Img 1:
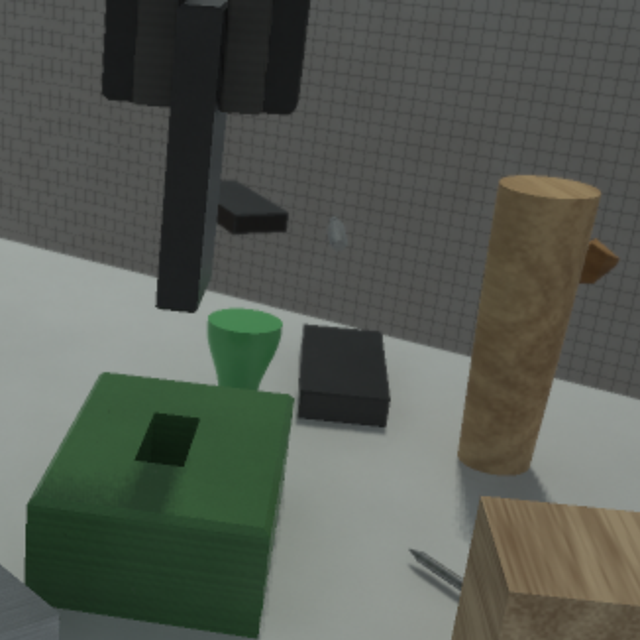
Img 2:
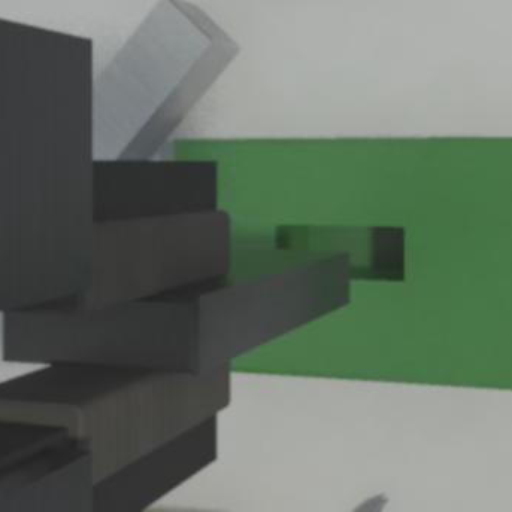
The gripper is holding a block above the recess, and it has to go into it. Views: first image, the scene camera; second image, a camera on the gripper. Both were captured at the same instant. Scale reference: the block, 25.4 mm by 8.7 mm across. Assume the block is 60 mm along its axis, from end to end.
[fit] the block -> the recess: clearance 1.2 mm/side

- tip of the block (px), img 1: (184, 294)
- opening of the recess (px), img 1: (168, 438)
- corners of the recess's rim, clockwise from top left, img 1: (154, 412), (200, 418), (183, 467), (134, 460)
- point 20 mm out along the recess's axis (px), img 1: (175, 356)
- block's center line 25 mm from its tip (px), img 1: (194, 178)
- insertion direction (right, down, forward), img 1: [-0.05, 0.90, 0.44]
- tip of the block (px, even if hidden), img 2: (280, 274)
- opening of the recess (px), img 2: (338, 252)
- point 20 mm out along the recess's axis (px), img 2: (306, 261)
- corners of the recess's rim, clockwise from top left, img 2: (275, 224), (404, 226), (404, 281), (275, 277)
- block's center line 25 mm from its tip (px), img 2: (220, 292)
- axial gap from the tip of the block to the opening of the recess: 34.4 mm
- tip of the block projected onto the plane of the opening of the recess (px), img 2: (339, 256)
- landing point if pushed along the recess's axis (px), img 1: (172, 438)
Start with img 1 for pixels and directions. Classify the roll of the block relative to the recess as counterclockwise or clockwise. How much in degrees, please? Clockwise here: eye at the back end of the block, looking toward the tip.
0 deg
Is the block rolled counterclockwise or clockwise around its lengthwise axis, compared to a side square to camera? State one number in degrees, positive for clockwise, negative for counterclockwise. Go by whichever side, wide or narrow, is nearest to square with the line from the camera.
7
